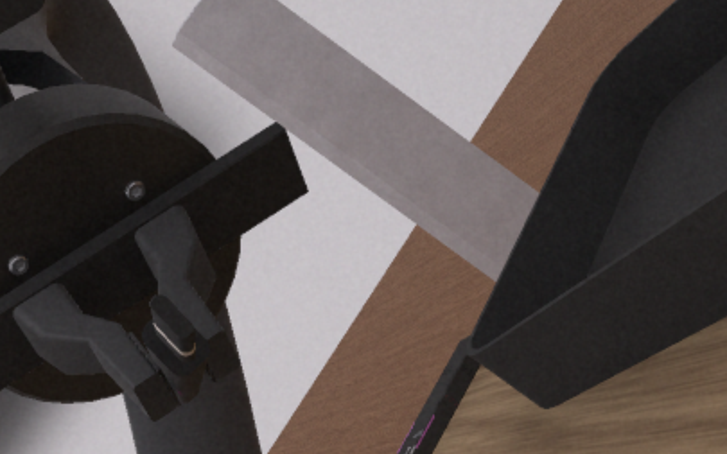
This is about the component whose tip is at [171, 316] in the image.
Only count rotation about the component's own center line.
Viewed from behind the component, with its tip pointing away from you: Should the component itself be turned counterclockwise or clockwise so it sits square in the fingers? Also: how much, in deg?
Counterclockwise, 9°
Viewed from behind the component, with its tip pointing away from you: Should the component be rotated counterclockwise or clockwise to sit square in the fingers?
Counterclockwise
